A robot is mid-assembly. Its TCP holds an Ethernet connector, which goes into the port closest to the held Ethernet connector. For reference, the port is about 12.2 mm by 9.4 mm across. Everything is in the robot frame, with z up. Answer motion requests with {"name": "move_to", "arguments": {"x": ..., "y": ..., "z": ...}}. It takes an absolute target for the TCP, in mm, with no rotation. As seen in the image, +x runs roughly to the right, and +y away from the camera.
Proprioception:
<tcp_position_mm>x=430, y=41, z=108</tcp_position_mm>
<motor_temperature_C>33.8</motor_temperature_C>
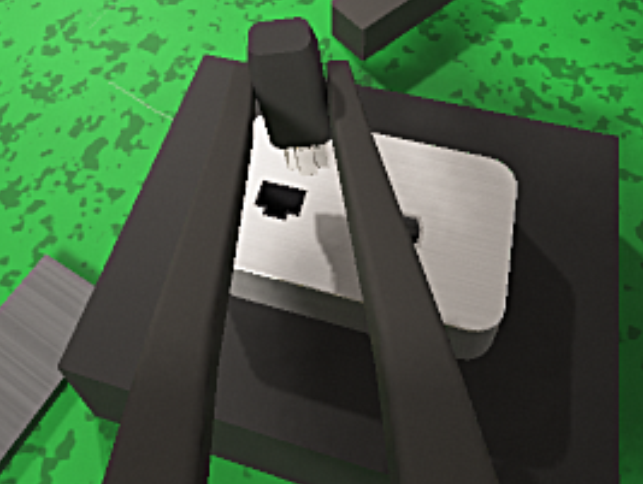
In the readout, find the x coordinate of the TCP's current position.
430 mm
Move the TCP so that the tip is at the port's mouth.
{"name": "move_to", "arguments": {"x": 421, "y": 35, "z": 96}}
